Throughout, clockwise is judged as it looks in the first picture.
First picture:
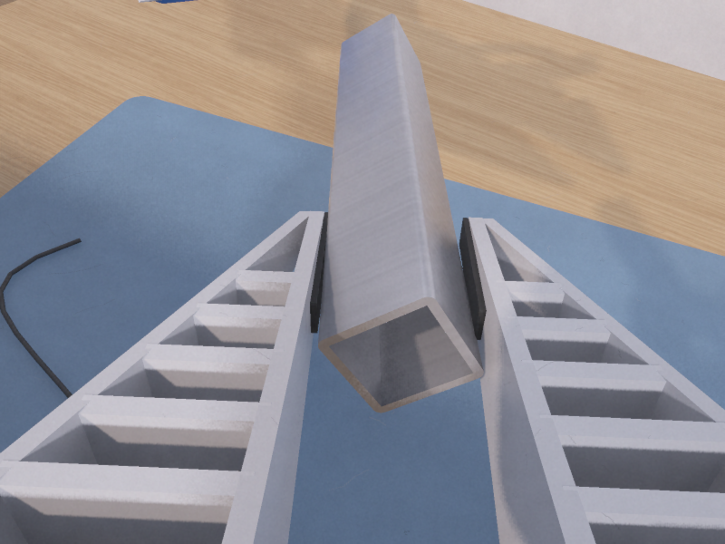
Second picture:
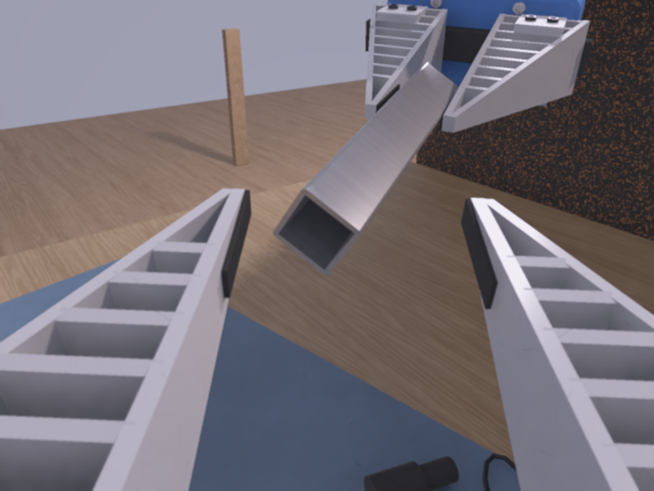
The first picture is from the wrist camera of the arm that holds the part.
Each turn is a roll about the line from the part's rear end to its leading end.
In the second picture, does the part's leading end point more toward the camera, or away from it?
Toward
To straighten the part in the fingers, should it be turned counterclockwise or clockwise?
Clockwise
